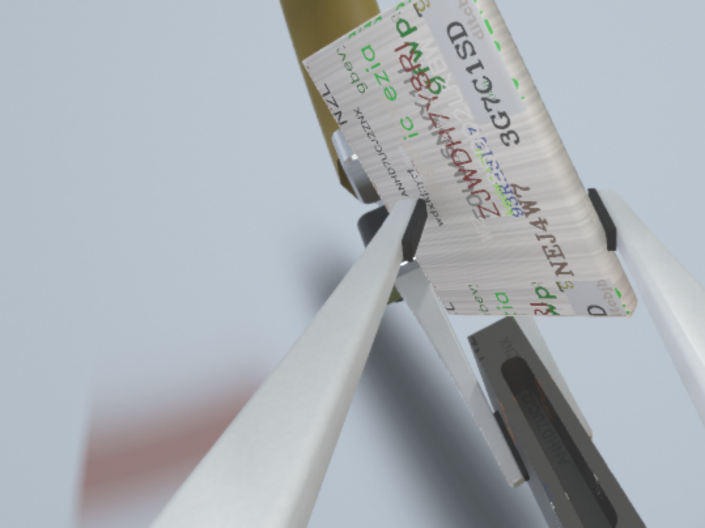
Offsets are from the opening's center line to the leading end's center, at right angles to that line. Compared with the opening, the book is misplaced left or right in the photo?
Right

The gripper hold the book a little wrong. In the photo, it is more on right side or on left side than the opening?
Right side

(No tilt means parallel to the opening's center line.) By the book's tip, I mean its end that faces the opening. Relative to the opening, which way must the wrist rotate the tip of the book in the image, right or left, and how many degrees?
Left, 12 degrees

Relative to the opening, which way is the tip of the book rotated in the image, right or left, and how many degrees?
Right, 12 degrees

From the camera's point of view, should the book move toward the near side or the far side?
Toward the far side.

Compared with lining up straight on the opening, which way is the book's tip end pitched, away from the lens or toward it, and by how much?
Toward the lens, 18°

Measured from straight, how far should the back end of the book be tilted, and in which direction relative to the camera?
18°, toward the camera

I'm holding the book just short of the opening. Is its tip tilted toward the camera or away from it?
Toward the camera.

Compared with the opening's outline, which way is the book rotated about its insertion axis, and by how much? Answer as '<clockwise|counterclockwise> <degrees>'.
counterclockwise 35
